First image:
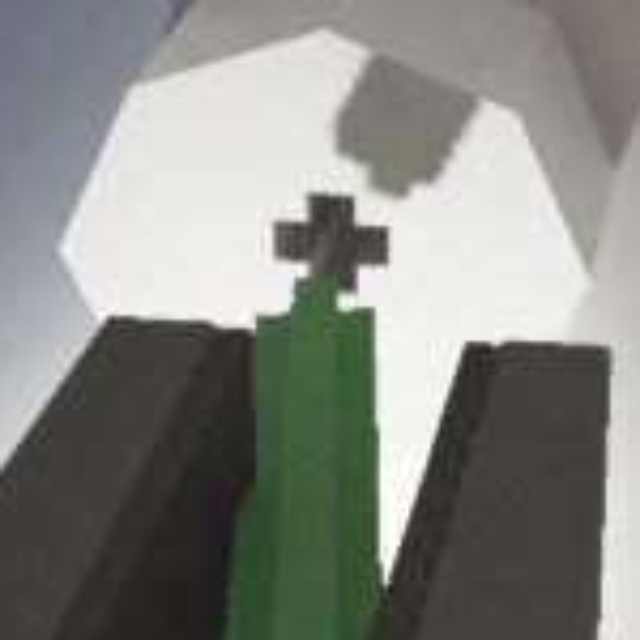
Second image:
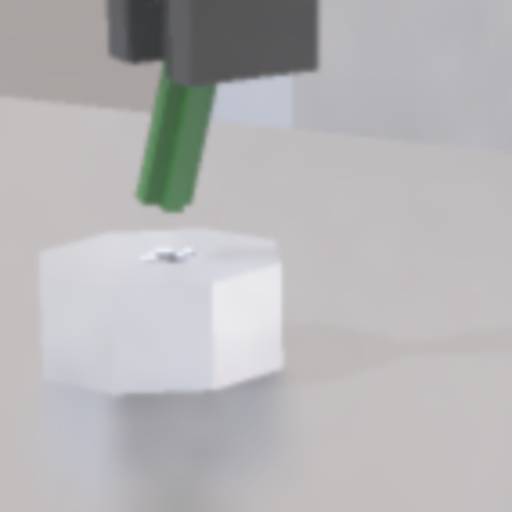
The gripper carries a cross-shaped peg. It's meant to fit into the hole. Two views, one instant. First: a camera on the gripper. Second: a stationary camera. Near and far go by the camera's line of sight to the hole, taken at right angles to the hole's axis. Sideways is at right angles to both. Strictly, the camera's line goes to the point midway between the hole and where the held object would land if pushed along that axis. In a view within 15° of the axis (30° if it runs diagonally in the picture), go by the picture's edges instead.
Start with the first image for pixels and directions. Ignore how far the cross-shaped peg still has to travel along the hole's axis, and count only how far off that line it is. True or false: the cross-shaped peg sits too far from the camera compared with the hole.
True

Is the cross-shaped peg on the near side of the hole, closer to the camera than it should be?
No

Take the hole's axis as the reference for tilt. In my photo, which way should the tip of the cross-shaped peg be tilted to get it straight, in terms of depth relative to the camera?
Toward the camera
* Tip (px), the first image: (315, 330)
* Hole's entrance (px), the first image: (331, 244)
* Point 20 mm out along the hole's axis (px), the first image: (261, 394)
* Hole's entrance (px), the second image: (171, 256)
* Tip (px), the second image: (163, 201)
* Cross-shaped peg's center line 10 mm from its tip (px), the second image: (175, 144)
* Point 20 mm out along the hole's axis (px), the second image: (167, 136)
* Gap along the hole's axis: 9.6 mm
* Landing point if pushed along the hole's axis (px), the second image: (165, 259)
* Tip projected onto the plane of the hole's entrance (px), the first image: (345, 262)

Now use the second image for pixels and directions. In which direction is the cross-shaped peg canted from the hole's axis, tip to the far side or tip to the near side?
Far side

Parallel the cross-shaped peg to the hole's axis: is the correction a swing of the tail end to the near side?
No
